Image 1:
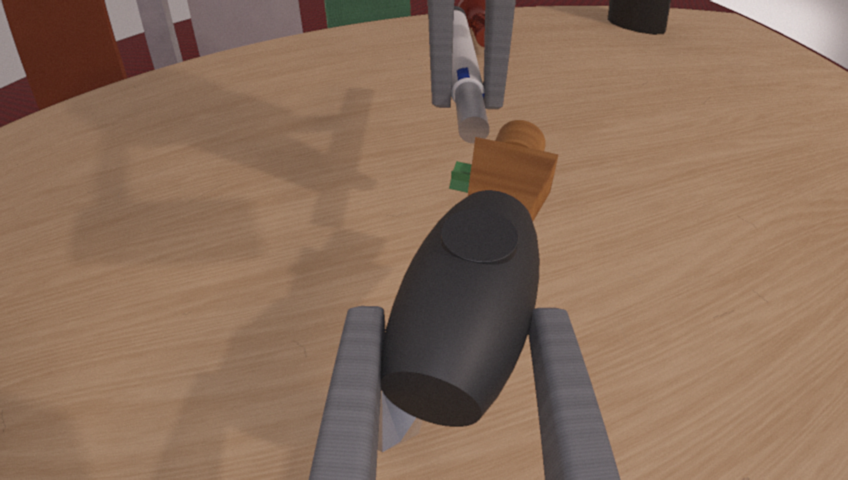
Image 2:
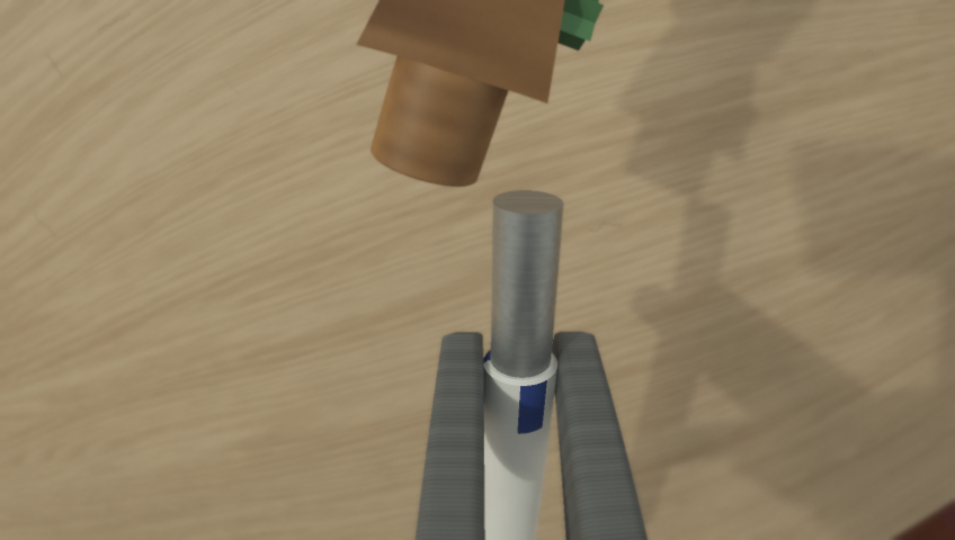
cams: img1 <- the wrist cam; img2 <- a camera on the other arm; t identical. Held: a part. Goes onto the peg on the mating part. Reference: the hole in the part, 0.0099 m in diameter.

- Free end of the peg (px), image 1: (474,130)
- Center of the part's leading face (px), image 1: (521,141)
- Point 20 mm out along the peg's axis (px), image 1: (480,168)
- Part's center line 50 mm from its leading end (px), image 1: (480,262)
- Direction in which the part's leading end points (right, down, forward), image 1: [0.32, -0.65, 0.68]
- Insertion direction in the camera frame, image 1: [0.01, -0.68, 0.73]
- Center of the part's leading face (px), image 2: (423,164)
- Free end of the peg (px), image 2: (528,201)
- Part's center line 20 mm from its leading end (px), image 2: (473,11)
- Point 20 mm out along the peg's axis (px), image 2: (532,44)
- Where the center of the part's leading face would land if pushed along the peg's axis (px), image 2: (425,200)
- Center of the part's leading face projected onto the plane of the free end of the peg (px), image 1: (518,132)
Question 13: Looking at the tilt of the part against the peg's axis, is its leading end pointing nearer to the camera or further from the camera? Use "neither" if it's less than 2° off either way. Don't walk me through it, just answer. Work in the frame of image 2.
neither
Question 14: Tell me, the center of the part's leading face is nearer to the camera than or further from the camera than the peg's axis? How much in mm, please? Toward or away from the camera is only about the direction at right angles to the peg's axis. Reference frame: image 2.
Further, 0.3 mm
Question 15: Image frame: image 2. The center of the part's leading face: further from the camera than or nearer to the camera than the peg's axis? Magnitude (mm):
Further, 0.3 mm
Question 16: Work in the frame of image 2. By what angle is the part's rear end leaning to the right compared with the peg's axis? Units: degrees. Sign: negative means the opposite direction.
18
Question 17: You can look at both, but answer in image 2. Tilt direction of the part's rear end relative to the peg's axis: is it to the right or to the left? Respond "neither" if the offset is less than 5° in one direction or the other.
Right
